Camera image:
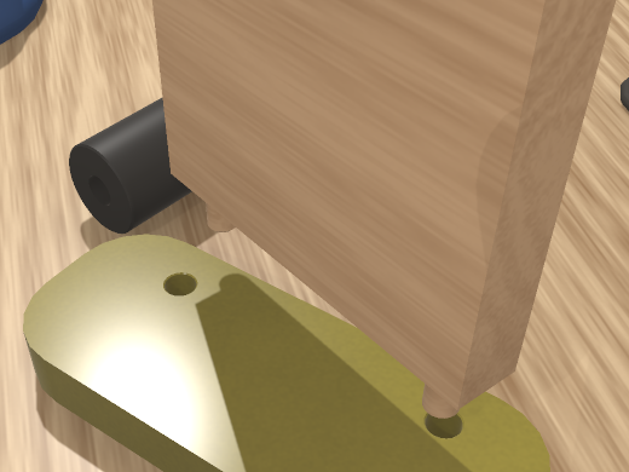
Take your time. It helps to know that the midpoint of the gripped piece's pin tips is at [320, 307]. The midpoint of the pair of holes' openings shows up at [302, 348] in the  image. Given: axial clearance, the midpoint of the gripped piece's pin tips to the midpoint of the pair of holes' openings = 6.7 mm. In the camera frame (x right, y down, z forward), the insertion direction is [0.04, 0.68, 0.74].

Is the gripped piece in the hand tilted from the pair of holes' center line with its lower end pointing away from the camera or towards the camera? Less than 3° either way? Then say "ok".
ok
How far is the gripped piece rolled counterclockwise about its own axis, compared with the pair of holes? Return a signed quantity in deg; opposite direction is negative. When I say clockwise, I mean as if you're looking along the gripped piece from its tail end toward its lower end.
-15
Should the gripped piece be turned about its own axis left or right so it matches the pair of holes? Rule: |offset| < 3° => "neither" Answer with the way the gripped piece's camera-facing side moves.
Right
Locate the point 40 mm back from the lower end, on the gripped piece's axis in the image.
[332, 30]
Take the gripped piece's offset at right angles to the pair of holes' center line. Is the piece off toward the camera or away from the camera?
away from the camera
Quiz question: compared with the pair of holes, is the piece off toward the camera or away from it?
Away from it
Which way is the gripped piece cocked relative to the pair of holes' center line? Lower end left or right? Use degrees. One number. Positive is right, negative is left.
0
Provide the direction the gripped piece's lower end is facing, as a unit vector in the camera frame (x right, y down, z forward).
[0.04, 0.68, 0.74]
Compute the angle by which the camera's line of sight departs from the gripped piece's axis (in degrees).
46°
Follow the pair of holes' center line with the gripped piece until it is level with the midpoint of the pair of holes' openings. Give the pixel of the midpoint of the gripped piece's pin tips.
[319, 341]
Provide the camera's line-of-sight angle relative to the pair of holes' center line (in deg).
44°
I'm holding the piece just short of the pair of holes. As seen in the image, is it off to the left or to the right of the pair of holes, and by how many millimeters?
To the right, 2.4 mm
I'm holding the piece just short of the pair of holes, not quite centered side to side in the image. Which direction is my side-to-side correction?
Leftward.
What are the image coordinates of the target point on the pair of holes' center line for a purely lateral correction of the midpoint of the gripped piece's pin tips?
[302, 313]
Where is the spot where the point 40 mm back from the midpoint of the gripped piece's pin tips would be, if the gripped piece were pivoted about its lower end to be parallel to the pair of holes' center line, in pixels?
[332, 30]
